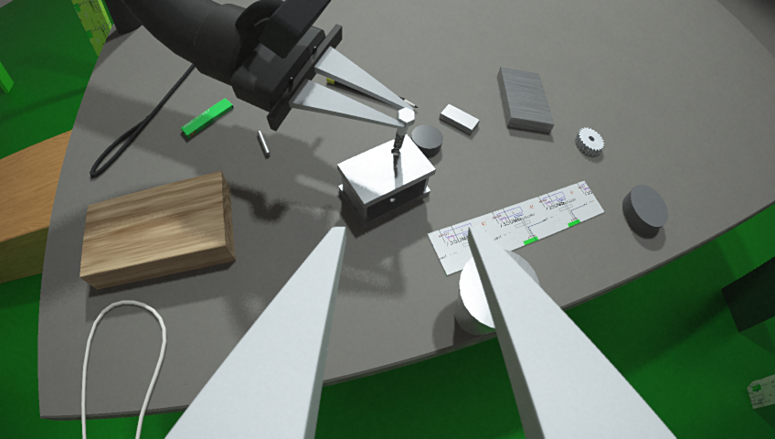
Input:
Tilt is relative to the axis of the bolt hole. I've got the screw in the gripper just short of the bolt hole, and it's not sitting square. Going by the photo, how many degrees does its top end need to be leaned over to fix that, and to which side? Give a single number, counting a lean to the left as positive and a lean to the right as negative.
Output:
4°
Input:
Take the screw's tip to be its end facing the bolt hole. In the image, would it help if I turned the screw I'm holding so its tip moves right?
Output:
Yes
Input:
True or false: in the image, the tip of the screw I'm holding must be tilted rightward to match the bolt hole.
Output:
True
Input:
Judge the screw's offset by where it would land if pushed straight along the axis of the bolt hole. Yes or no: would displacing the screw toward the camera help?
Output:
Yes
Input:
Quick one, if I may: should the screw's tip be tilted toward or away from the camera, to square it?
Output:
Toward
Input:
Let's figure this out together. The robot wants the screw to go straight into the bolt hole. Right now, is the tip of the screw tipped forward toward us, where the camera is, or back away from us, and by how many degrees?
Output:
Back away from us, 14 degrees.
